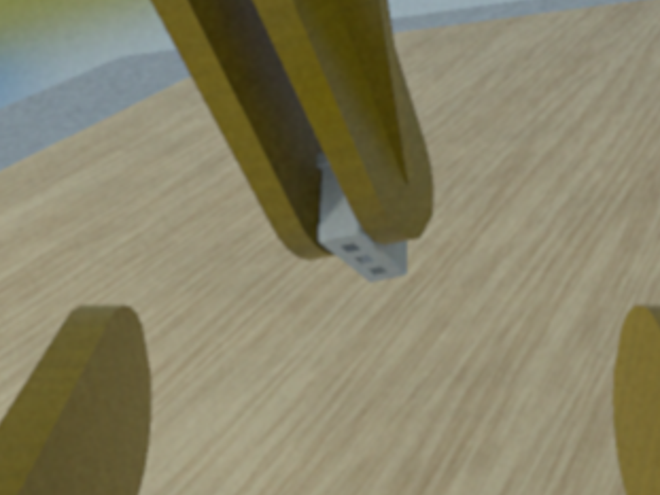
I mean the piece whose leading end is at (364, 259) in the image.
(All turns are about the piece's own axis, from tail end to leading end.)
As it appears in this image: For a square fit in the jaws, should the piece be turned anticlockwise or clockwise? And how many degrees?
0°

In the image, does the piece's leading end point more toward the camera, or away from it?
Toward
